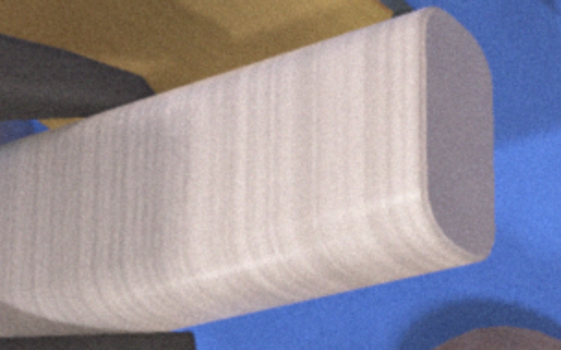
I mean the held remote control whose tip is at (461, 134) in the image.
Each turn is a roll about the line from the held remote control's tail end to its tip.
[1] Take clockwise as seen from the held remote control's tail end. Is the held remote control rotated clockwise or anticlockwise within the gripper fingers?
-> Anticlockwise
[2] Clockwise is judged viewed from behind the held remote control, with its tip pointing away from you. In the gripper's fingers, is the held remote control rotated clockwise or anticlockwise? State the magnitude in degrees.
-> 12 degrees anticlockwise
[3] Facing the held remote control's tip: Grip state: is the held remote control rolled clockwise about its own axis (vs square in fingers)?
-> Yes
